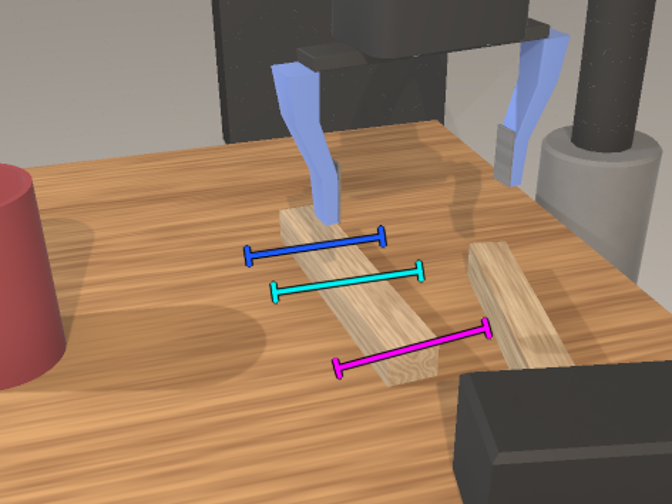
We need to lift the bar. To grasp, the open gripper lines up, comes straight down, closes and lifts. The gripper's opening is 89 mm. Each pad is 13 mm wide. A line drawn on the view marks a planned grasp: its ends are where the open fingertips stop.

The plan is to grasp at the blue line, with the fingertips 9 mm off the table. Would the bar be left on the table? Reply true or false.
false
